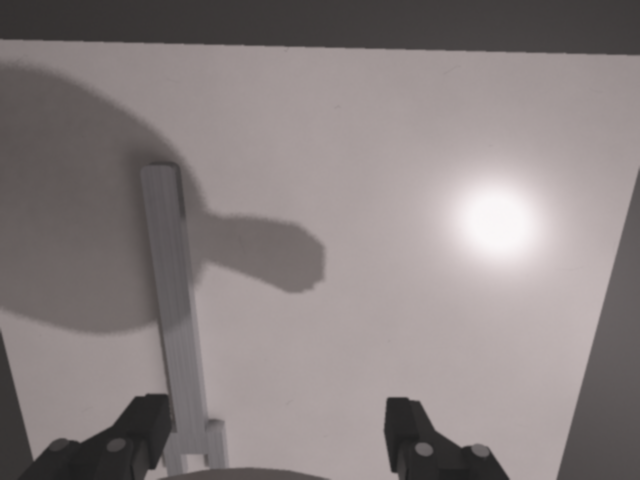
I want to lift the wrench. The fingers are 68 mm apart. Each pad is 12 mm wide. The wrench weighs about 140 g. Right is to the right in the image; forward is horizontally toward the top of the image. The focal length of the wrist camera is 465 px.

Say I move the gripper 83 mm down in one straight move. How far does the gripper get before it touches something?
About 56 mm
